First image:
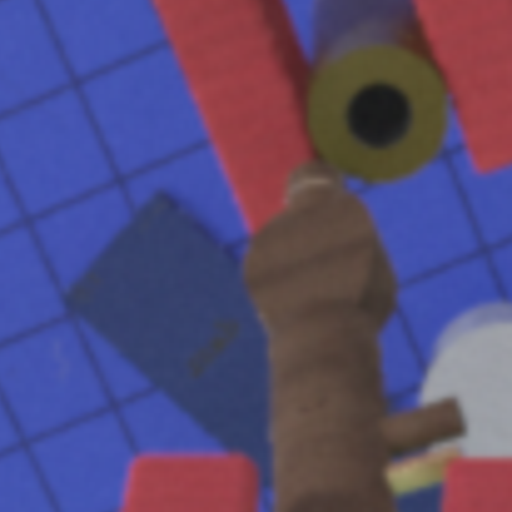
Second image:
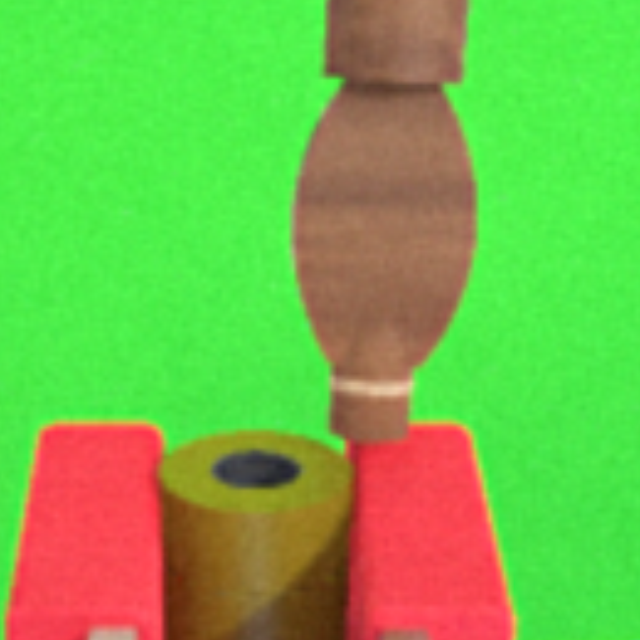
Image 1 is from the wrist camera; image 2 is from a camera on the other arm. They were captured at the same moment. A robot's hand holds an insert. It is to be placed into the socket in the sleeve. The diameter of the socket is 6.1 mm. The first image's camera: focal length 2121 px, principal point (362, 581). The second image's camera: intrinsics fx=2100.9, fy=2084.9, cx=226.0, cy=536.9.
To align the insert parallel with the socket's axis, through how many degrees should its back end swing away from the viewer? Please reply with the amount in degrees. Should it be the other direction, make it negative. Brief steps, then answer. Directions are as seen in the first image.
If it were straight, the insert would be seen about 18° from end-on
It's seen about 33° from end-on
Its back end leans 33 - 18 = 15° away from the viewer, so its tip points toward the viewer
Answer: -15
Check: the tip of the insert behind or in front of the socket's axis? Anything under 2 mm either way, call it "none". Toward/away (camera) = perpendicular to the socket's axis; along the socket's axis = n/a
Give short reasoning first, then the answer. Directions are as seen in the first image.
The first image: tip at (315, 184), socket at (379, 116)
The second image: tip at (367, 435), socket at (256, 469)
Let g be the gap along the axis, d the offset away from the first image's camera, and s the offset to the right in the first image
s ≈ -6.1 mm
In the first image it looks 5.9 mm out along the axis: 0.29 g + 0.96 d + 0.05 s = 5.9
In the second image it looks 2.5 mm out along the axis: 0.9 g + 0.41 d + 0.14 s = 2.5
Solving: g = 0.9 mm, d = 6.2 mm
Answer: Behind
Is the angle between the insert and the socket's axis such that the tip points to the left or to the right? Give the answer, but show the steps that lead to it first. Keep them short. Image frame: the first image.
Tip at (315, 184)
30 mm back along its center line: (327, 382)
If it were straight, that would be at (313, 302)
The difference has a component of 11.9 px to the right
At about 12.04 px/mm, that's 11.9 / 12.04 = 1.0 mm
Its back end leans asin(1.0 / 30) = 2° that way, so its tip points to the left
Answer: Left
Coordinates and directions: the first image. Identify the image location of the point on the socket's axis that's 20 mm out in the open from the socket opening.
(383, 184)
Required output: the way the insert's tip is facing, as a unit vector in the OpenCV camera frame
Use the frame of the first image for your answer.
[-0.05, -0.69, 0.72]
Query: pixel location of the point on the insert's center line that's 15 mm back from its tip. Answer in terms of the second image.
(382, 222)
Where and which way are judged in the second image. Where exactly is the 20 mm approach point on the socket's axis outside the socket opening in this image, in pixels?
(258, 191)
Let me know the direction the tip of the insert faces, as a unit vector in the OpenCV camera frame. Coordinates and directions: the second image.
[-0.05, 0.97, 0.22]
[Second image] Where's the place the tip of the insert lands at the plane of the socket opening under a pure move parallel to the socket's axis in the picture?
(367, 446)
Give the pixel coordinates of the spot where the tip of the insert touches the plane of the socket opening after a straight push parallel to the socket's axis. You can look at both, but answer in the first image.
(315, 181)
